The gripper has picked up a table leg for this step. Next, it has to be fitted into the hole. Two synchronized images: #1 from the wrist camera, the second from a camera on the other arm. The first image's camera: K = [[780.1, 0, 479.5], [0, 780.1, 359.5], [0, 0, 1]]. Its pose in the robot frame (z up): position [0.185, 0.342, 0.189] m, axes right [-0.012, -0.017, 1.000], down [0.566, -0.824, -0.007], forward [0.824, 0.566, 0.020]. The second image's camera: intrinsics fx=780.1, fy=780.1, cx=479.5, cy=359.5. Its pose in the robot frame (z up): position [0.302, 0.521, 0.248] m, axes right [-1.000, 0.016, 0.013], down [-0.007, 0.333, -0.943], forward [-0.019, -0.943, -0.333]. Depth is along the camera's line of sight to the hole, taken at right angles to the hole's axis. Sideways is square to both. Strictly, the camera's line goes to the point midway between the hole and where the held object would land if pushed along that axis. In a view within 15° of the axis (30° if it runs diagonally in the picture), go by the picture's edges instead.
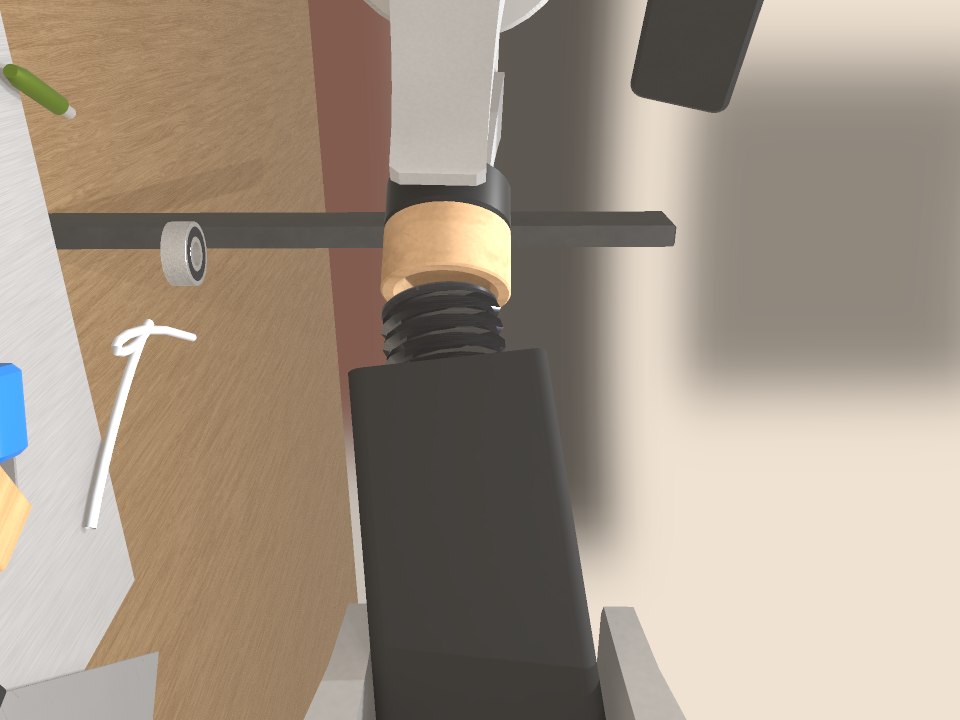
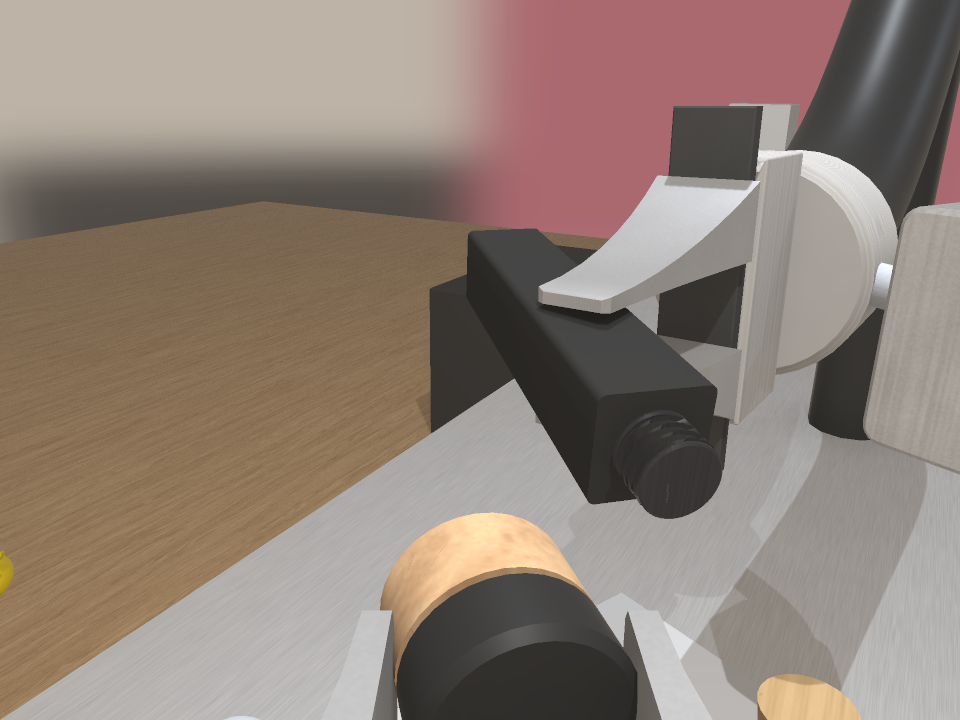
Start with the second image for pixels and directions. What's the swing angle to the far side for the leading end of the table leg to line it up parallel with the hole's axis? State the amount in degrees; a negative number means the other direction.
-6.3
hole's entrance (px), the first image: (445, 294)
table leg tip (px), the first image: (439, 306)
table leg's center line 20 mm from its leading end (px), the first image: (457, 454)
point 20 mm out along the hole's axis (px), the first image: (443, 394)
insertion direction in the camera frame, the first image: [0.01, -0.93, 0.36]
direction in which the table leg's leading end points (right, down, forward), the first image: [-0.13, -0.93, 0.36]
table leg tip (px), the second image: (682, 483)
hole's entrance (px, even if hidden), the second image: (475, 597)
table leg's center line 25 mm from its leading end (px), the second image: (622, 410)
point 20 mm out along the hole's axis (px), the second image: (443, 521)
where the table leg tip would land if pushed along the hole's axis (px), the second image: (756, 551)
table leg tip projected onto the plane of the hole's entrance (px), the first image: (443, 168)
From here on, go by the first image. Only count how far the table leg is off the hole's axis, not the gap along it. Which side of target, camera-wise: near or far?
Near.
